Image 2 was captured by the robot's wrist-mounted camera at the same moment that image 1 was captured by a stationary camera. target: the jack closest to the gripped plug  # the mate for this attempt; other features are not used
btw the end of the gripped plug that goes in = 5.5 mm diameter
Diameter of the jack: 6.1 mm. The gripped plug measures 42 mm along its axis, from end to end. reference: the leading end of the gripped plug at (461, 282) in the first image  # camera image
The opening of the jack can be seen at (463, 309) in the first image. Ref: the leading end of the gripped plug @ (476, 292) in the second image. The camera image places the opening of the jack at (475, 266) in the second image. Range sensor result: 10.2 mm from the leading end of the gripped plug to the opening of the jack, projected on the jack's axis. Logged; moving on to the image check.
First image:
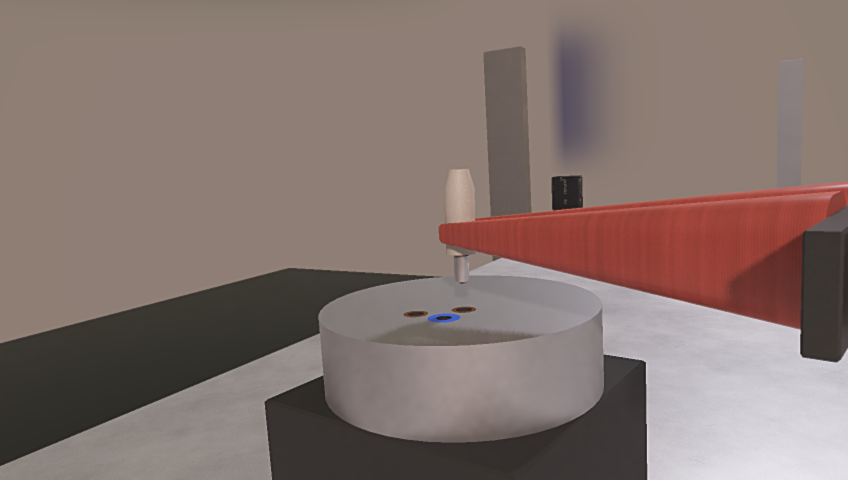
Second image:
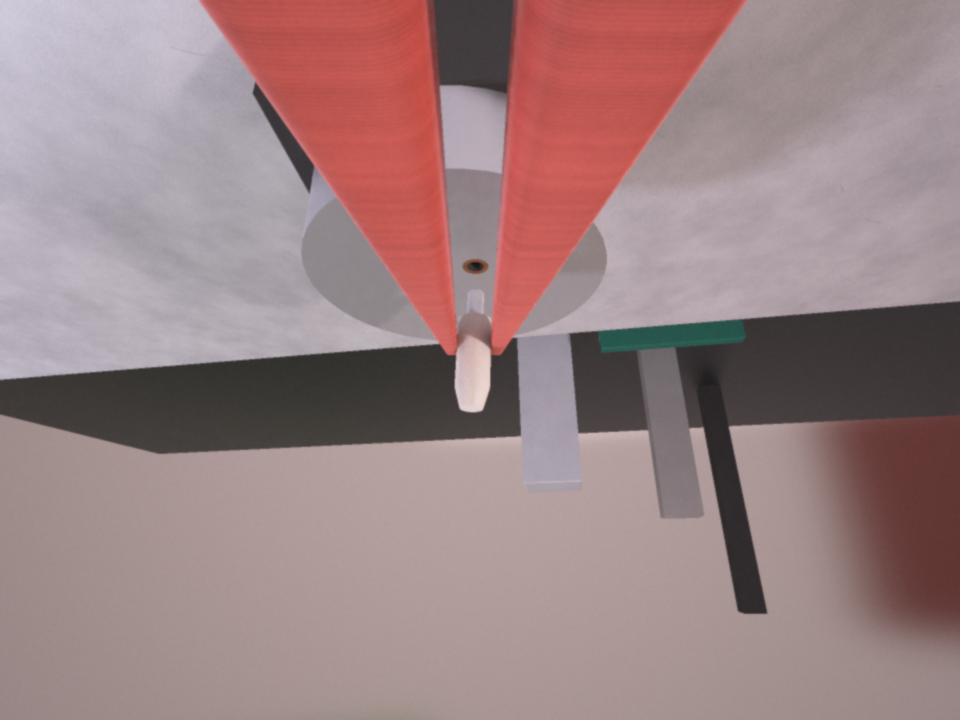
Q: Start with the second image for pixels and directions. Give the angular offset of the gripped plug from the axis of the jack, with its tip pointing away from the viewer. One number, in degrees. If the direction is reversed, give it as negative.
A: 0
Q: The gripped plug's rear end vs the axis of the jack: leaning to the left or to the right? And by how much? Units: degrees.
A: 2° left
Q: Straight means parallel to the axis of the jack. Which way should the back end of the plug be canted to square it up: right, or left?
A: It should be canted right.
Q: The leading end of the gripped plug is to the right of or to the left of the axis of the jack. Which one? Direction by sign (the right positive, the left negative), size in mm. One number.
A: 0.2
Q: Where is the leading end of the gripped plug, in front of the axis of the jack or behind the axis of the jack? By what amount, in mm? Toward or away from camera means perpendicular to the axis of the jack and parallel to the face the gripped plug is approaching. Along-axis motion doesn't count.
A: 0.1 mm behind
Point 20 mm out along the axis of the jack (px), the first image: (461, 256)
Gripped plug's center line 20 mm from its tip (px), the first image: (460, 229)
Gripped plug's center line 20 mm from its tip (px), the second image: (474, 344)
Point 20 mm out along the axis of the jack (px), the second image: (475, 317)
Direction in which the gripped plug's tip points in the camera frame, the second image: [0.03, -0.93, 0.38]
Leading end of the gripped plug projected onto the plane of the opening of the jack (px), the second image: (476, 266)
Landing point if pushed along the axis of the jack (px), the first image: (463, 309)
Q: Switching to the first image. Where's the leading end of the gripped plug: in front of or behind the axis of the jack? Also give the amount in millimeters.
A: 0.1 mm in front
